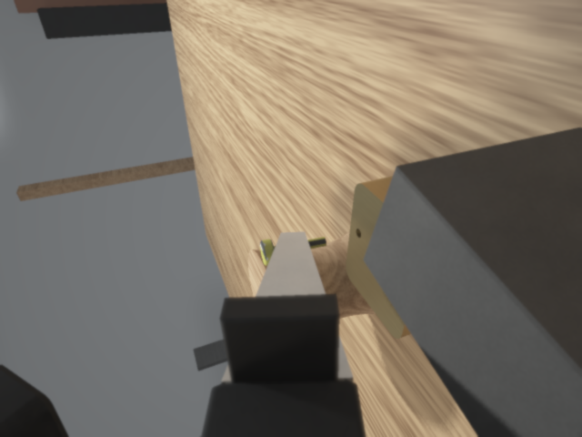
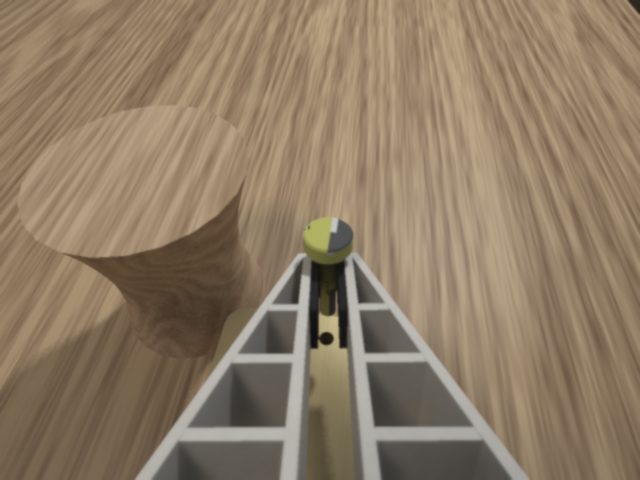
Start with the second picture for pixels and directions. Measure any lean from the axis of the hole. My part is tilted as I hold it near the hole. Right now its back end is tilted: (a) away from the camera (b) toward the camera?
a
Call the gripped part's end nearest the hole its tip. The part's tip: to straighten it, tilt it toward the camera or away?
Away, by 6°.
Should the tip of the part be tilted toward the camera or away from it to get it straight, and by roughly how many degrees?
Away from the camera, 6°
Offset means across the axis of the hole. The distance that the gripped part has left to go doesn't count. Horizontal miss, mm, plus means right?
1 mm
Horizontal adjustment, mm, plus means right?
-1 mm
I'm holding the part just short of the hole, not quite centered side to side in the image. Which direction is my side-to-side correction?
Leftward.
